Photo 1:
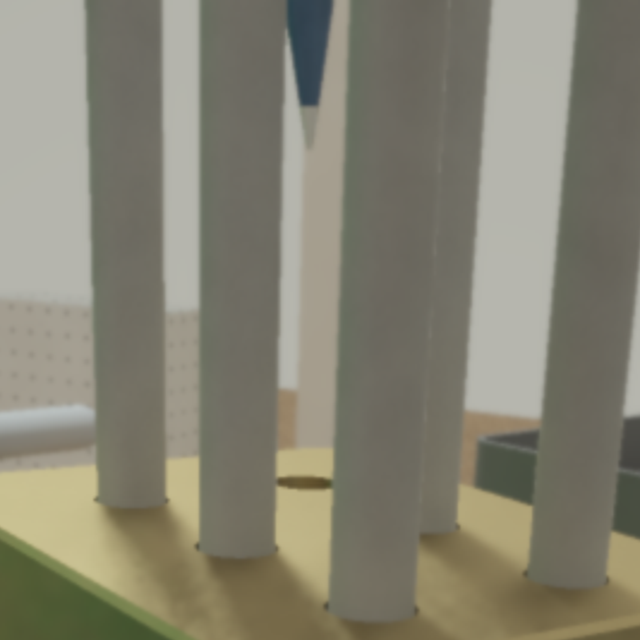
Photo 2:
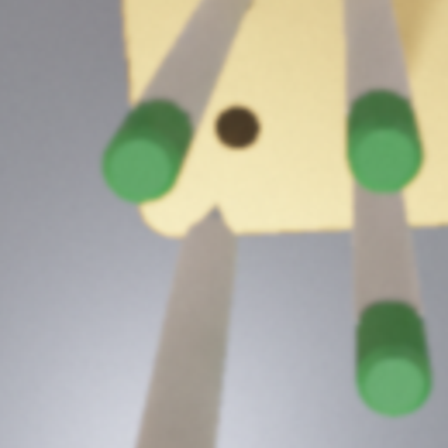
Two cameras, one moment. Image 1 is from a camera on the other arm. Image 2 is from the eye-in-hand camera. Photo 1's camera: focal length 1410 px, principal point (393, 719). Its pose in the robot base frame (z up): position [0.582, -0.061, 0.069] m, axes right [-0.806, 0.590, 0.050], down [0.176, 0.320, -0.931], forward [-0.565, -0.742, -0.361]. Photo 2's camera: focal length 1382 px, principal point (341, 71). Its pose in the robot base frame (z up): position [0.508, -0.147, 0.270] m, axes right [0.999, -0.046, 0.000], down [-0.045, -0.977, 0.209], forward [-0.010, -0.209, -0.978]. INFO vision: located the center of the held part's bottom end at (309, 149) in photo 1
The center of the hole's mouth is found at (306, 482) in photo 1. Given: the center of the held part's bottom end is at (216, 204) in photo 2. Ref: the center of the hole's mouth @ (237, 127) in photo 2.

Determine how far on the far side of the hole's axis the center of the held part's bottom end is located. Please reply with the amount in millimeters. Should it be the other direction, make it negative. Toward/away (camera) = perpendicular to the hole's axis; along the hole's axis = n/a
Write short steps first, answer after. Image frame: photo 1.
Photo 1: leading end at (309, 149), hole at (306, 482)
Photo 2: leading end at (216, 204), hole at (237, 127)
Let g be the gap along the axis, d the offset away from photo 1's camera, and s the offset to the right in photo 1
s ≈ -0.7 mm
In photo 1 it looks 38.2 mm out along the axis: 0.98 g + 0.21 d = 38.2
In photo 2 it looks 12.0 mm out along the axis: 0.26 g + 0.94 d - 0.23 s = 12.0
Solving: g = 38.6 mm, d = 1.9 mm
Final answer: 1.9
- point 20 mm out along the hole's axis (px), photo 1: (310, 317)
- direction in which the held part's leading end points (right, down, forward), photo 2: [-0.04, -0.21, 0.98]
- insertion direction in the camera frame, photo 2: [0.00, -0.21, 0.98]
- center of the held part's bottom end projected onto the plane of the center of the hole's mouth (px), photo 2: (235, 138)
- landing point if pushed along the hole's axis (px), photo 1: (300, 479)
